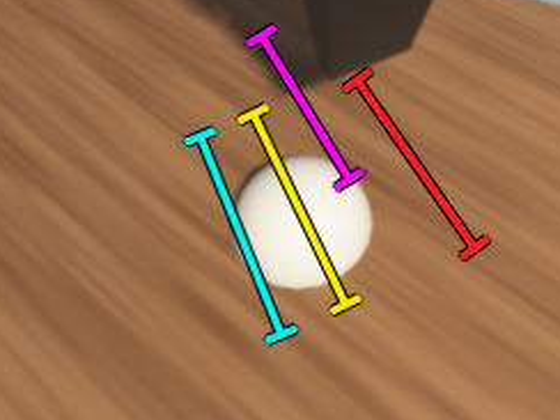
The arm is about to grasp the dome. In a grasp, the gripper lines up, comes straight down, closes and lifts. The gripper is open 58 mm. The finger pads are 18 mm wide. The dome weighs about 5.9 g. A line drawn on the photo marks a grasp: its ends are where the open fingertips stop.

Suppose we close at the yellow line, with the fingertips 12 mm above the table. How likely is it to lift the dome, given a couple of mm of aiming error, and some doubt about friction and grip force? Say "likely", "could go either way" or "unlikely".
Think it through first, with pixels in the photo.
Open fingertips: (253, 113) and (345, 304)
Way in: clear.
The fingers overlap it by 5 mm from their tips.
They meet a corner or a slope.
That's too steep for friction to hold.
Answer: unlikely
